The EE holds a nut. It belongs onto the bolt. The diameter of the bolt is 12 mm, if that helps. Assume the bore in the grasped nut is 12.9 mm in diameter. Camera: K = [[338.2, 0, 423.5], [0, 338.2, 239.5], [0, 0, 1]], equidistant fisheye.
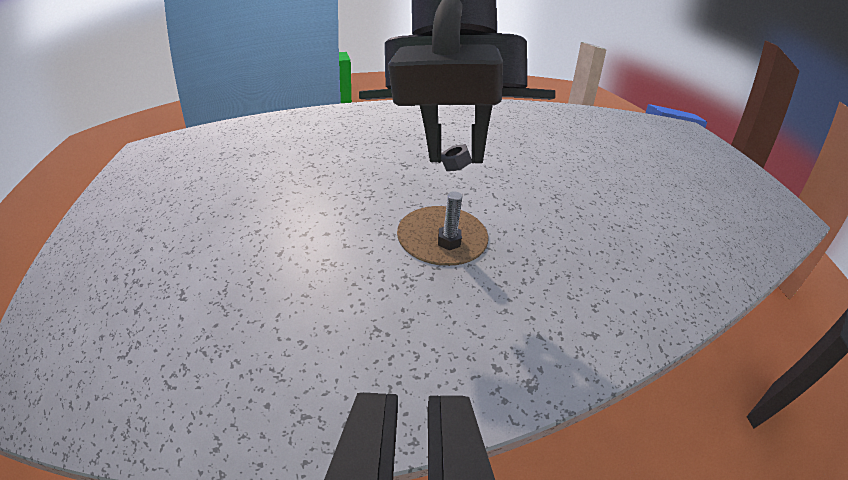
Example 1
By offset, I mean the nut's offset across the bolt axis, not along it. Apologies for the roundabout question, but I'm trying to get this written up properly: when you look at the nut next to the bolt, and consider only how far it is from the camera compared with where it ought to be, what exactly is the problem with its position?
It's too close to the camera

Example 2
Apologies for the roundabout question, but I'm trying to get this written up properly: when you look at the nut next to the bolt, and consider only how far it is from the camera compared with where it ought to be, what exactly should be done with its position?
Move it farther from the camera

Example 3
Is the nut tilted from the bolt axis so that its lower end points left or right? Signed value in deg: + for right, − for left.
+27

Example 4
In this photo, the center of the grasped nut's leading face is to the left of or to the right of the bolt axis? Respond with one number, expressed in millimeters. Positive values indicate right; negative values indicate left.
0

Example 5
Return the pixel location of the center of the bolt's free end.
[455, 195]

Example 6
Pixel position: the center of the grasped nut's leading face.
[458, 163]

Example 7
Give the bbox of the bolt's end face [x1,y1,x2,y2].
[447, 191, 462, 199]

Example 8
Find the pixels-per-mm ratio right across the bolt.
1.3

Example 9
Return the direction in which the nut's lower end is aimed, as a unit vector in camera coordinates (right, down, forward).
[0.40, 0.72, 0.56]

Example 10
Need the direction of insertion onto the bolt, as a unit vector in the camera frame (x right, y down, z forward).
[-0.06, 0.76, 0.65]

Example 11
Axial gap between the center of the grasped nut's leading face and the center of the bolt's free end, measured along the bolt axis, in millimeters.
30 mm

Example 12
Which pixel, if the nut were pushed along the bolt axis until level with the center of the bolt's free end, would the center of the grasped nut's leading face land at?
[454, 198]

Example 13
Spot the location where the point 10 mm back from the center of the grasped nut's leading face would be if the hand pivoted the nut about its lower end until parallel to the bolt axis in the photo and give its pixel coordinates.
[460, 151]

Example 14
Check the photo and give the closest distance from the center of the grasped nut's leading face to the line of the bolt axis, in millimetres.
5 mm
